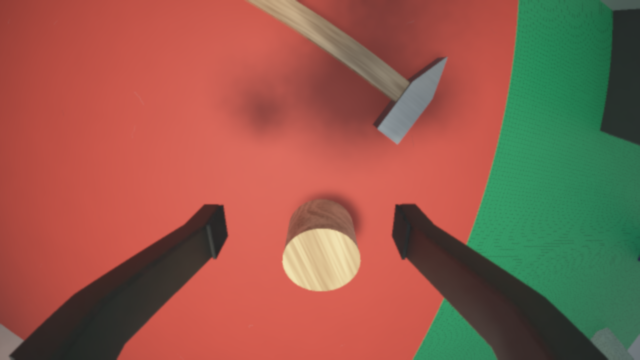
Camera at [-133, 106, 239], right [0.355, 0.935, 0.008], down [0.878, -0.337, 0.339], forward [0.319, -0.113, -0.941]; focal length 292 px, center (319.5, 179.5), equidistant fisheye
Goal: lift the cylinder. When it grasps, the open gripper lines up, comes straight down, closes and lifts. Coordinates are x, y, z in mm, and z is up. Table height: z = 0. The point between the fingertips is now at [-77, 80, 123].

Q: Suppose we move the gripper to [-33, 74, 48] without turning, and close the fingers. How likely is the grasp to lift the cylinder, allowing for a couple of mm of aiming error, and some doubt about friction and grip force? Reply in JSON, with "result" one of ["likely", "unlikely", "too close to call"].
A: {"result": "unlikely"}

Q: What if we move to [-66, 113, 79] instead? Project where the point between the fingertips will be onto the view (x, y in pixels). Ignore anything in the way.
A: [369, 184]

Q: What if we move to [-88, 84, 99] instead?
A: [309, 179]

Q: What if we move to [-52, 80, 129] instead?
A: [328, 272]
